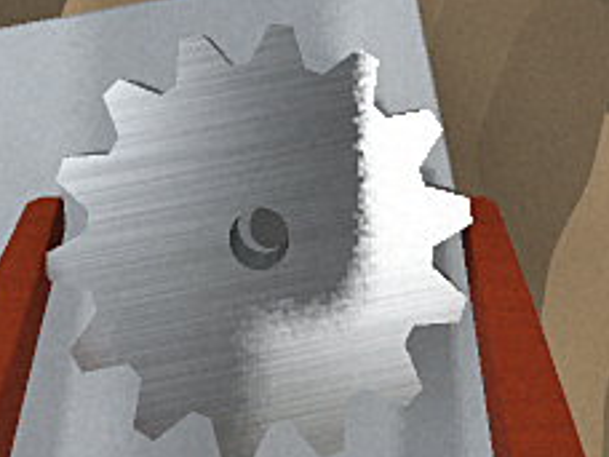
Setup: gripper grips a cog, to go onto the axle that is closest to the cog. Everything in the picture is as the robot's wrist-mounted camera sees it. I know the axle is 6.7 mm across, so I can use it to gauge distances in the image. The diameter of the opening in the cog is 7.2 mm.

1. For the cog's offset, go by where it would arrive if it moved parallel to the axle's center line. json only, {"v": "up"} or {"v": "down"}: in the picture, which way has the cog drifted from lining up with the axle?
{"v": "up"}

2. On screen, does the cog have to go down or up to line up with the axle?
Down
